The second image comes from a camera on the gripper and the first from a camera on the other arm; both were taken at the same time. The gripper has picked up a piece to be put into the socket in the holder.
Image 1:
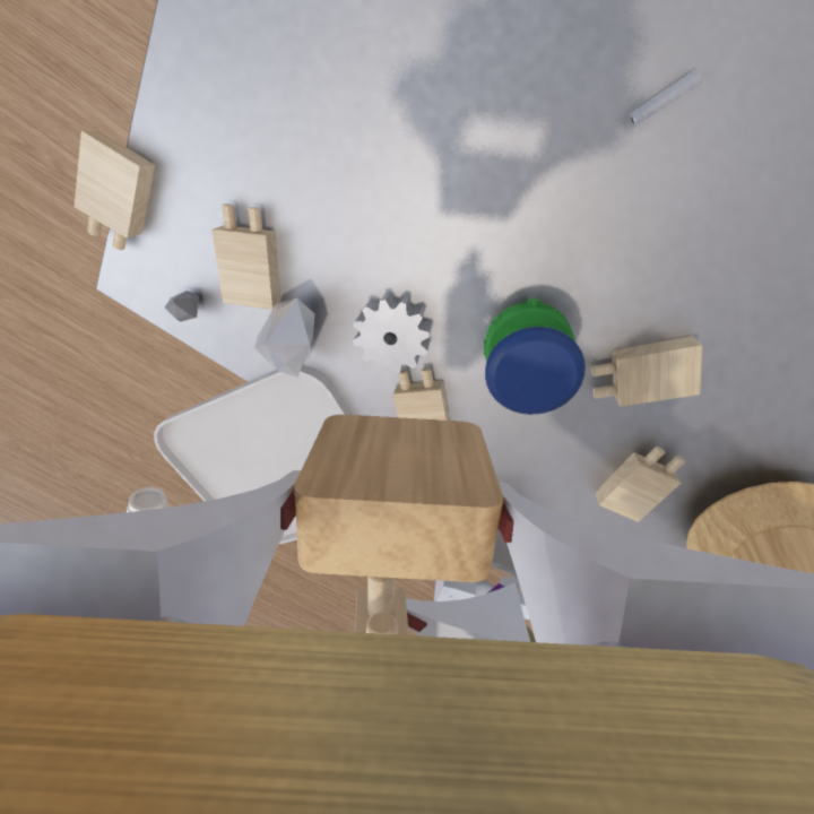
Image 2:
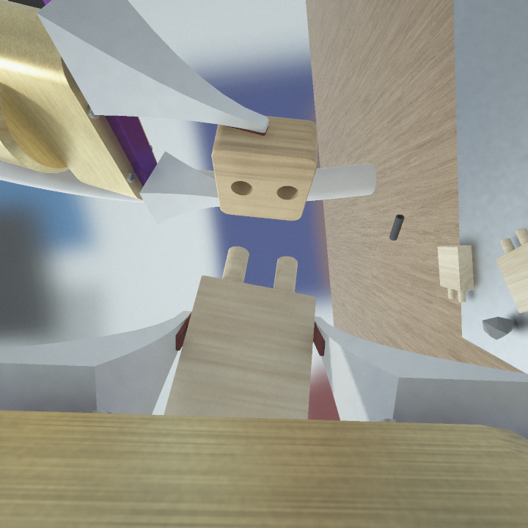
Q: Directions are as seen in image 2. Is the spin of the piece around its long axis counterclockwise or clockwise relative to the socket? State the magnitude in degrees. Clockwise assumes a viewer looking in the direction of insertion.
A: 5 degrees clockwise
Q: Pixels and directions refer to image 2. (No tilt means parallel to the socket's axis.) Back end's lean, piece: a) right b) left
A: b
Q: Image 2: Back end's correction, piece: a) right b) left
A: a
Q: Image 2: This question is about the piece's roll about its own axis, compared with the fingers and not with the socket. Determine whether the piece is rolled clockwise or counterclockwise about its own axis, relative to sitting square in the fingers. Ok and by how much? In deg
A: 5 degrees clockwise
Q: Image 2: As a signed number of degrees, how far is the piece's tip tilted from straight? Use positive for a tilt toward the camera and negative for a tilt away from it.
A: -2°
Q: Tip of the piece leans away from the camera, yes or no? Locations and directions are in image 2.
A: Yes
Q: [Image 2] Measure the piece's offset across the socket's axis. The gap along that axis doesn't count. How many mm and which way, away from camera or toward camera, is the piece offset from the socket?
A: 3.3 mm away from the camera.
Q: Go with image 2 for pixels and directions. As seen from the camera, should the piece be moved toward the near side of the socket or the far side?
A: near
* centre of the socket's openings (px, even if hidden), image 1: (398, 517)
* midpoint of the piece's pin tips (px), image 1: (381, 594)
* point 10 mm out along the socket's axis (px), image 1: (396, 550)
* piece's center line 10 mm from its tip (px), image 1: (381, 624)
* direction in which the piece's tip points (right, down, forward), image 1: [0.02, -0.95, -0.32]
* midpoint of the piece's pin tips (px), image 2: (263, 255)
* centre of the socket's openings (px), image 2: (264, 190)
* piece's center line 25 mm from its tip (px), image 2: (252, 322)
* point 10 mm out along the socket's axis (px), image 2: (262, 211)
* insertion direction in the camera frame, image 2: [0.08, -0.91, 0.40]
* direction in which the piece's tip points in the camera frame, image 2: [0.15, -0.89, 0.44]
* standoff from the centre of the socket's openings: 26.7 mm
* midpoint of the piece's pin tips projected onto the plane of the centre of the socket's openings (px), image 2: (269, 196)
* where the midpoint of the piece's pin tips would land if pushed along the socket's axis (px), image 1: (385, 511)
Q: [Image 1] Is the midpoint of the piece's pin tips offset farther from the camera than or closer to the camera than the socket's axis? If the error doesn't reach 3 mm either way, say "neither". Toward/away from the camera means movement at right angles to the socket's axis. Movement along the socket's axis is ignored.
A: neither
